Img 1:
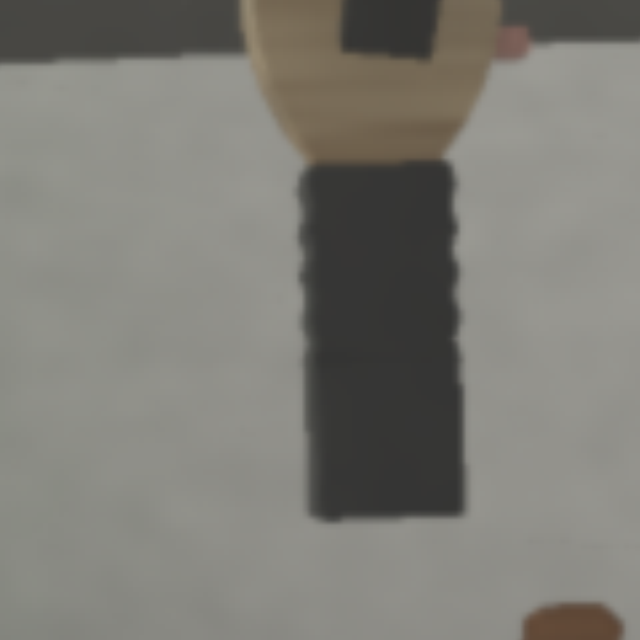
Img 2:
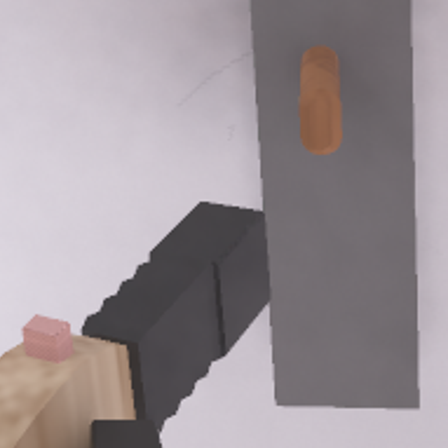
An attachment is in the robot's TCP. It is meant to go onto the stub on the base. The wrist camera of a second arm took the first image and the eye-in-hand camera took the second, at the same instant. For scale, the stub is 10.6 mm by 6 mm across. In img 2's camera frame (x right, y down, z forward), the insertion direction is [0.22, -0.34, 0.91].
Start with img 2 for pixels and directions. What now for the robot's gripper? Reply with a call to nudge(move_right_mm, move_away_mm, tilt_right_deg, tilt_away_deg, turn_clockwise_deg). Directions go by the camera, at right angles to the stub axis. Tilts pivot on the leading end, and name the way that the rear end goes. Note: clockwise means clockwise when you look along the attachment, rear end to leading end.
nudge(11.1, -19.1, 21, -4, 0)
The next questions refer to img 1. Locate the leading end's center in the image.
(386, 516)
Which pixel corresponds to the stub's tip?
(575, 609)
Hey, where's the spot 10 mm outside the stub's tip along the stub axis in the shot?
(584, 521)
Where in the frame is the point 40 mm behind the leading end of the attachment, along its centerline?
(374, 138)
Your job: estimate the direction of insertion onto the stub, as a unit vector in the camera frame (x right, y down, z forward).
[-0.07, 0.95, 0.31]
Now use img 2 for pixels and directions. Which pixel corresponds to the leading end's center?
(235, 250)
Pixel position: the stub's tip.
(320, 126)
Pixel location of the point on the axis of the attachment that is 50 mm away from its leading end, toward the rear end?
(63, 443)
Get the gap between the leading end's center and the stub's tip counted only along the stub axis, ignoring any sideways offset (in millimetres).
4.9 mm
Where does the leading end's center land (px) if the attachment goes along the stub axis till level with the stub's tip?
(237, 235)
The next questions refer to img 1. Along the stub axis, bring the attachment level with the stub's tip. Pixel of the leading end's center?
(383, 558)
